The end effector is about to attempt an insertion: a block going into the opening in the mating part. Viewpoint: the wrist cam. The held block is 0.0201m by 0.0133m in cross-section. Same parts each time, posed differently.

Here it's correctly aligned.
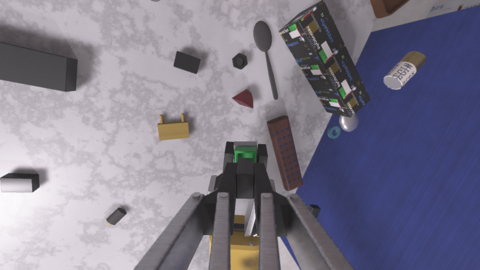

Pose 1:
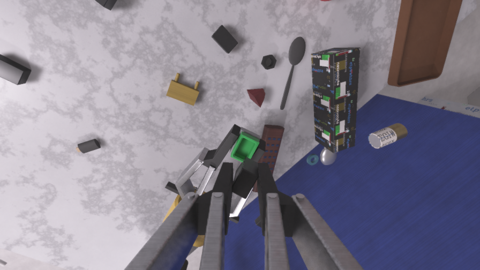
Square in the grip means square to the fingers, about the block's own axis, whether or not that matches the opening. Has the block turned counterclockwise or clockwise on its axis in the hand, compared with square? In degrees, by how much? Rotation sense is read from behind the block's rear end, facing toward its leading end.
27 degrees clockwise
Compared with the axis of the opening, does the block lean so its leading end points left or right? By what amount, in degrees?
5 degrees right
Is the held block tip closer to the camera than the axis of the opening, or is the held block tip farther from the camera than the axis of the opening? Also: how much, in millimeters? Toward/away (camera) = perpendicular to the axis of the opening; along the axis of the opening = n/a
8 mm farther
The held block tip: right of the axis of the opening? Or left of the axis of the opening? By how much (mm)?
2 mm right
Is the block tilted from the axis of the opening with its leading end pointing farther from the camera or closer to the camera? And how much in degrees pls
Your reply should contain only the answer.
6 degrees farther
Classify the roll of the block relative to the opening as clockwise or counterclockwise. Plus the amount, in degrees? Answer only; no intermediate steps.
1 degree clockwise
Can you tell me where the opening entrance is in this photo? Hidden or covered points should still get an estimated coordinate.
(244, 149)

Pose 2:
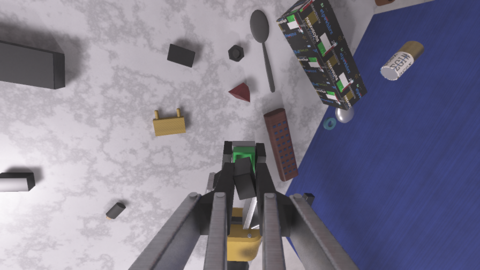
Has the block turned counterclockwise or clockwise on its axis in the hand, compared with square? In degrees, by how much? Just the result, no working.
15 degrees counterclockwise
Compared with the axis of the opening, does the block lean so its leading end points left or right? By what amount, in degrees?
1 degree right
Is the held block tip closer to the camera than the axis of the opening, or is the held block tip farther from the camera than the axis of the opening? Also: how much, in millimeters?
2 mm closer
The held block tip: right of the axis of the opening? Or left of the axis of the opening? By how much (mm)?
1 mm right
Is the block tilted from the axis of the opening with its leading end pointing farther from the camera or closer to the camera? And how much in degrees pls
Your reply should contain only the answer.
5 degrees farther
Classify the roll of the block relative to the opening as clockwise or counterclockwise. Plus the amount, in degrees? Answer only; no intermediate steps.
15 degrees counterclockwise
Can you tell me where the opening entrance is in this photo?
(244, 165)

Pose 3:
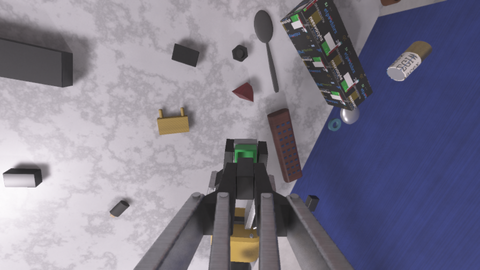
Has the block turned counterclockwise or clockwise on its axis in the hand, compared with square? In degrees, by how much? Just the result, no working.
0 degrees
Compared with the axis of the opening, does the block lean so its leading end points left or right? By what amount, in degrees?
0 degrees
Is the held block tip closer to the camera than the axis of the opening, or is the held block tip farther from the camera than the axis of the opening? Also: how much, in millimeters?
0 mm
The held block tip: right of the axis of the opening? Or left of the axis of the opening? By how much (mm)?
0 mm
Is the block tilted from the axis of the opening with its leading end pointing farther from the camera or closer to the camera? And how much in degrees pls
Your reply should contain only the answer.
0 degrees
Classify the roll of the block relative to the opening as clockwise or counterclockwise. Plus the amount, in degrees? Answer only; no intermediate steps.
0 degrees
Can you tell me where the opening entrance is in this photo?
(245, 162)
